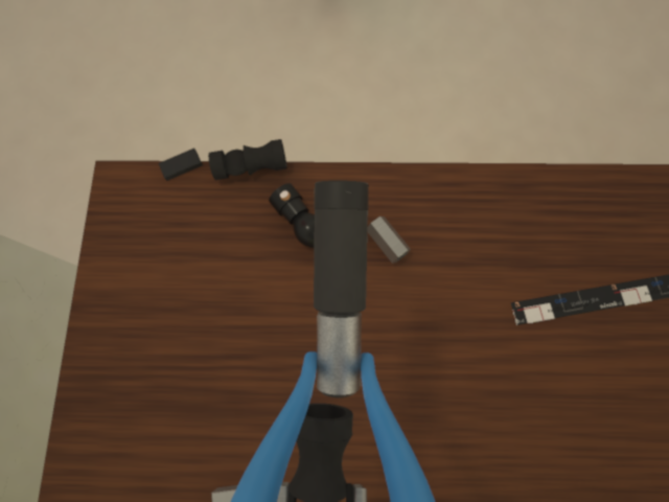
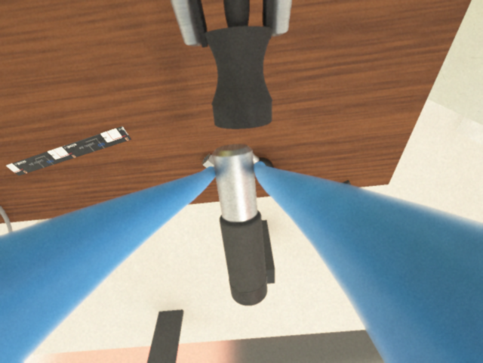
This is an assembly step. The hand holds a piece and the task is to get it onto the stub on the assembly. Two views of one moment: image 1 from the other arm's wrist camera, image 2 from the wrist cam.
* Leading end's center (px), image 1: (323, 411)
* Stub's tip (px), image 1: (338, 391)
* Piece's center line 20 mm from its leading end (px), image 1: (320, 459)
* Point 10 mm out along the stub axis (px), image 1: (338, 414)
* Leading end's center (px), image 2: (243, 122)
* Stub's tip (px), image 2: (231, 147)
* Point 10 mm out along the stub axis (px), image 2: (228, 124)
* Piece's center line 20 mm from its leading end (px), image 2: (240, 70)
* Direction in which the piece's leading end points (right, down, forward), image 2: [0.06, 0.88, 0.48]
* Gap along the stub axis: 10 mm
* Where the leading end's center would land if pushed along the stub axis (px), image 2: (245, 144)
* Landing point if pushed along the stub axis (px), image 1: (323, 388)
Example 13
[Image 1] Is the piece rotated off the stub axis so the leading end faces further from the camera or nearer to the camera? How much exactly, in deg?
Further, 6 degrees
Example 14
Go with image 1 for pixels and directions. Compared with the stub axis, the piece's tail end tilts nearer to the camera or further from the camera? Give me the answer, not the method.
Nearer
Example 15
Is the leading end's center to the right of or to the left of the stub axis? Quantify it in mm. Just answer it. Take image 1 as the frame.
Left, 6 mm
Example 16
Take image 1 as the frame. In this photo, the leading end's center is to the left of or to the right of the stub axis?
Left
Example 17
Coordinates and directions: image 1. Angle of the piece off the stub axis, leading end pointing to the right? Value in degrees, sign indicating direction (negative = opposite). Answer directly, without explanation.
+3
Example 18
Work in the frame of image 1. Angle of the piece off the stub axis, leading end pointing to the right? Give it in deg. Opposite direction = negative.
+3
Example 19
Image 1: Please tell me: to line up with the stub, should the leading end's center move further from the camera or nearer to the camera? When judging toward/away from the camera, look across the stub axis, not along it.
Nearer
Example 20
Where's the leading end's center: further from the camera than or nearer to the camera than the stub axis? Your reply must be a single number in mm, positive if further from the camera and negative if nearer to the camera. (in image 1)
+3
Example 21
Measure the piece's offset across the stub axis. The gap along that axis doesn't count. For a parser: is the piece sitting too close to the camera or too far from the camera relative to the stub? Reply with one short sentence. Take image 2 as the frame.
It is too far from the camera.
